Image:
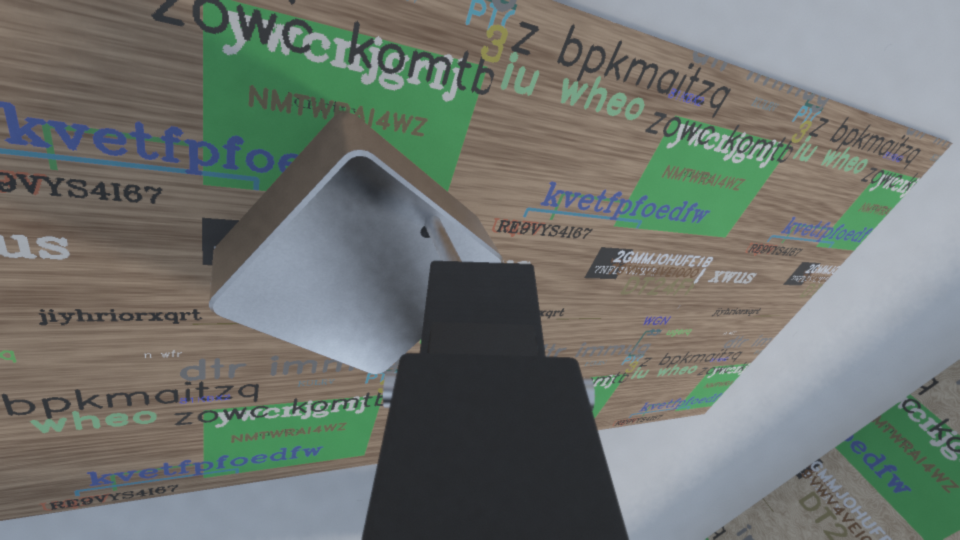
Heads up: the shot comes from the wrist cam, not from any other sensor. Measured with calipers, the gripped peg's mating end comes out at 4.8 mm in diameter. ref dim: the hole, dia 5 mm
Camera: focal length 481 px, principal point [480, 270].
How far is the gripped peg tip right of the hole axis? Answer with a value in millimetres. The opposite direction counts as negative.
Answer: 2.1
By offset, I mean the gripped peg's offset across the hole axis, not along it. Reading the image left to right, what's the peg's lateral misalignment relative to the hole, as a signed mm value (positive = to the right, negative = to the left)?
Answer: +2.1 mm
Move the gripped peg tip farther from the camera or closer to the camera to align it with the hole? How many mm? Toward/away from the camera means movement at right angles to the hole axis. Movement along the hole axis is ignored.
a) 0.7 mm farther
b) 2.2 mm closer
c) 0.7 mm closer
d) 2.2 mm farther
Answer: d
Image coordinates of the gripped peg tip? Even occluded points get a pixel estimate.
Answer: [432, 222]
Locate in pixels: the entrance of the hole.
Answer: [428, 231]
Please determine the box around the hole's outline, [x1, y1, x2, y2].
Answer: [420, 224, 436, 238]
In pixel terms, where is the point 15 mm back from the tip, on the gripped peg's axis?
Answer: [447, 253]
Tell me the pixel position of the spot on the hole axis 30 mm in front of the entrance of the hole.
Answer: [460, 300]
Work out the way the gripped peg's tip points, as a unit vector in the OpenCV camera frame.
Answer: [-0.34, -0.61, 0.71]
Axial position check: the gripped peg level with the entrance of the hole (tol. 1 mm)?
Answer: Yes
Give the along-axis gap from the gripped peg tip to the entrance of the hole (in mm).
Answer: 0.2 mm
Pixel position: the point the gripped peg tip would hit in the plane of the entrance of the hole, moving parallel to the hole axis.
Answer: [432, 222]
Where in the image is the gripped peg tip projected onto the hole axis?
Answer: [428, 231]
